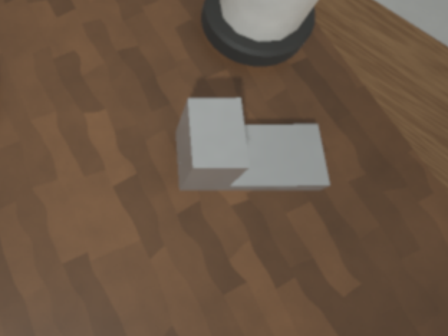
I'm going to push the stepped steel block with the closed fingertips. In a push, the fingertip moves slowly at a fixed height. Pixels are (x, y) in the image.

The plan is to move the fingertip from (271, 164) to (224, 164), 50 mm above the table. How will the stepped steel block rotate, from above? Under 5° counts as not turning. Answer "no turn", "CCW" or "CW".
CW
